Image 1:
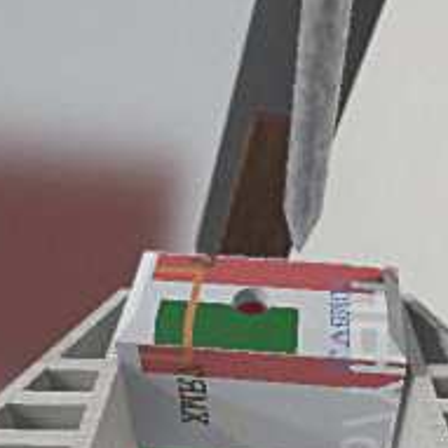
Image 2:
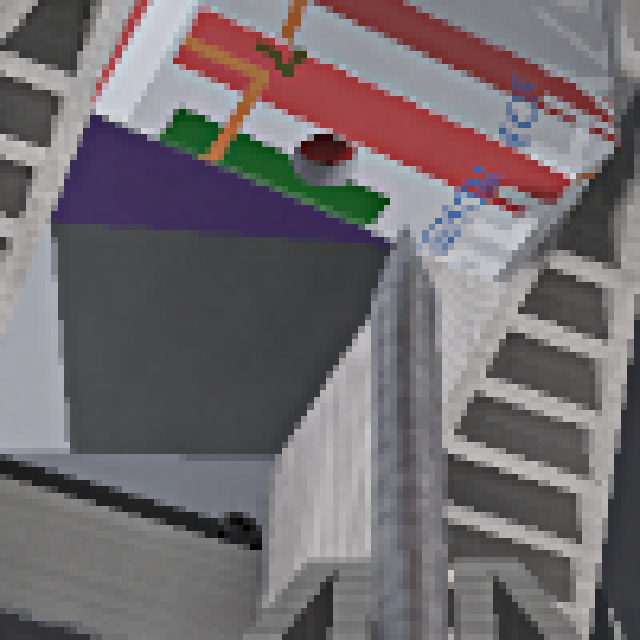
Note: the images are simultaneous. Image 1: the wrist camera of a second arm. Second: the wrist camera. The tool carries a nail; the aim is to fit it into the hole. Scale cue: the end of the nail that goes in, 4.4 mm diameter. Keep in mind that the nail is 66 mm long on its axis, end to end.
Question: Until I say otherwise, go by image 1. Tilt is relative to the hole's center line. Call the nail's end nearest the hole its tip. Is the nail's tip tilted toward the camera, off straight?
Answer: No.
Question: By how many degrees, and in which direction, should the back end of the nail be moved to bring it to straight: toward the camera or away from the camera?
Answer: 3°, away from the camera
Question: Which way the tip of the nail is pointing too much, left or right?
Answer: It points too much to the left.
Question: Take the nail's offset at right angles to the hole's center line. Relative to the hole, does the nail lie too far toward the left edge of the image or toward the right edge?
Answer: It lies too far toward the right edge.
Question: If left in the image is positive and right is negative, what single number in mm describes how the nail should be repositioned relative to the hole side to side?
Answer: +6 mm
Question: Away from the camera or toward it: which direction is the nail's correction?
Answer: Toward the camera.
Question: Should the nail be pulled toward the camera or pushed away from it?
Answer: pulled
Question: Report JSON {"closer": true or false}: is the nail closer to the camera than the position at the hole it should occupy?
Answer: {"closer": false}
